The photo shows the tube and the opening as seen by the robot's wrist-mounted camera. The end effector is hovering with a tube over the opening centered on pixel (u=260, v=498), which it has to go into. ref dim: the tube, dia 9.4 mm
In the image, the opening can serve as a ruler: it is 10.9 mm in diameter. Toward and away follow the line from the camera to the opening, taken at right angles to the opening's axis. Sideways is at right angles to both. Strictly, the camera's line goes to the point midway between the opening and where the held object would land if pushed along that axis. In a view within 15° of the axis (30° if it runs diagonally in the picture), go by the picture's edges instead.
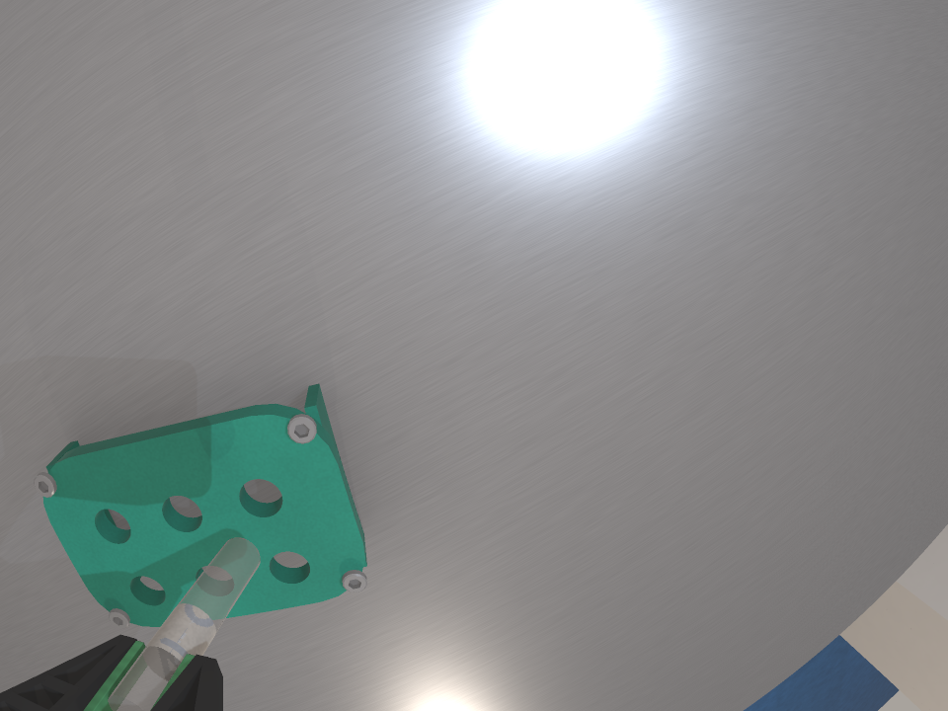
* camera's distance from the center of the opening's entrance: 13.2 cm
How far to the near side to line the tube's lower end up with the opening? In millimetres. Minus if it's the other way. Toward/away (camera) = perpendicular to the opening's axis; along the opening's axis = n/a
10
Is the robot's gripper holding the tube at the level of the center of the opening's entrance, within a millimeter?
no
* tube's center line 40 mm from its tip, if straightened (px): [217, 683]
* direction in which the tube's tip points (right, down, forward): [0.02, -0.24, 0.97]
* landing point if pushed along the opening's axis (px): [249, 528]
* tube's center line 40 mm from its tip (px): [162, 669]
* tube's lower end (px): [243, 552]
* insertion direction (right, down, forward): [-0.24, -0.28, 0.93]
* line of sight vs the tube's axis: 43 deg
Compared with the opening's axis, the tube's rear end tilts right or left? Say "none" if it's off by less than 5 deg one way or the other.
left
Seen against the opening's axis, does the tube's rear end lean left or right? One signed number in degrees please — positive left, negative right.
15
